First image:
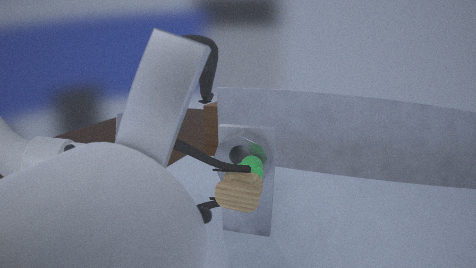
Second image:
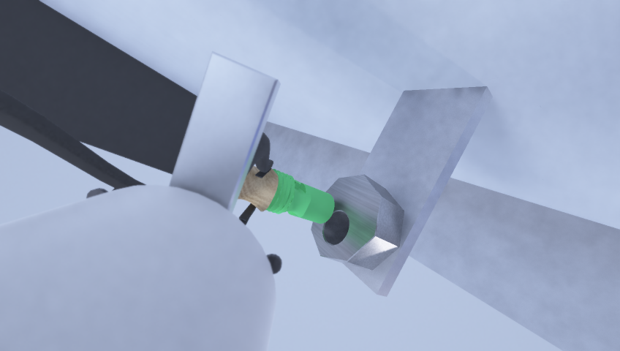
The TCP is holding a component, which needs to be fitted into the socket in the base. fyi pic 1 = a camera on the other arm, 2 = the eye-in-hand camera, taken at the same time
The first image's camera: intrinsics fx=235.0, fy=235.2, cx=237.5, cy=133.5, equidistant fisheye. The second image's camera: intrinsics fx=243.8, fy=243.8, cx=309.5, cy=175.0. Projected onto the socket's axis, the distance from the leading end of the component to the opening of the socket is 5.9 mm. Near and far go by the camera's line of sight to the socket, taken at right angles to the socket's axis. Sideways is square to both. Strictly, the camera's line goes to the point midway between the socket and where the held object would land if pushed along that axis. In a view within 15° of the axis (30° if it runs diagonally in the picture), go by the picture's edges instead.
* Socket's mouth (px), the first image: (240, 156)
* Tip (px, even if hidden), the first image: (252, 165)
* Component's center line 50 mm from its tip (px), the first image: (244, 181)
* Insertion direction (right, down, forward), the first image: [0.26, -0.28, 0.92]
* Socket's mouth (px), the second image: (335, 227)
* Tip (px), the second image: (324, 208)
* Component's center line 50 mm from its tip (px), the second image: (273, 190)
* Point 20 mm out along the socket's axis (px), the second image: (317, 219)
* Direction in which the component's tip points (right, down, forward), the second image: [0.79, 0.33, 0.51]
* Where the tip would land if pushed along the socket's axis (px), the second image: (329, 210)
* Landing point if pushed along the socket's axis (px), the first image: (253, 163)
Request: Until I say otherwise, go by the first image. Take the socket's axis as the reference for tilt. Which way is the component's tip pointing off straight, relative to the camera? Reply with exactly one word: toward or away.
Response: away
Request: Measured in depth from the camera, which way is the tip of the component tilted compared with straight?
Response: Away from the camera
